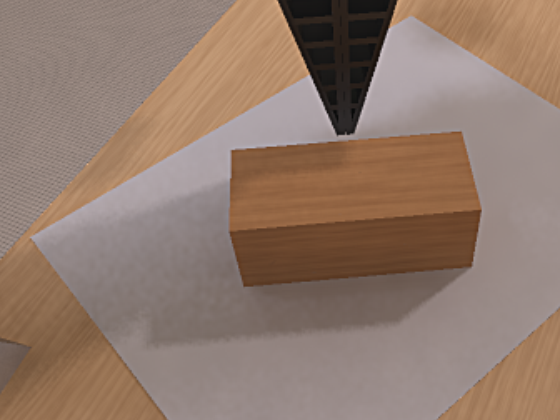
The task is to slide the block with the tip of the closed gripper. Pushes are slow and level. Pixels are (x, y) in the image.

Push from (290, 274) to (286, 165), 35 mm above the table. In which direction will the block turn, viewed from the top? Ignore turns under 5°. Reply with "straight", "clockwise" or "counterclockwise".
clockwise

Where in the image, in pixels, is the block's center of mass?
(352, 209)
